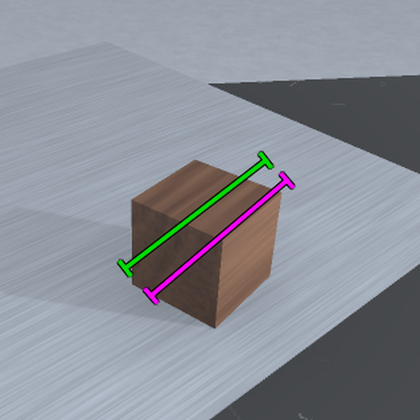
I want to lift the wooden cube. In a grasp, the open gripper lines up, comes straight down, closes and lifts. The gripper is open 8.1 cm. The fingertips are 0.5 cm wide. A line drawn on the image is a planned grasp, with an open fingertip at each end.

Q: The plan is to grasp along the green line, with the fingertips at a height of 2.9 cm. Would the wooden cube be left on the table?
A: No.
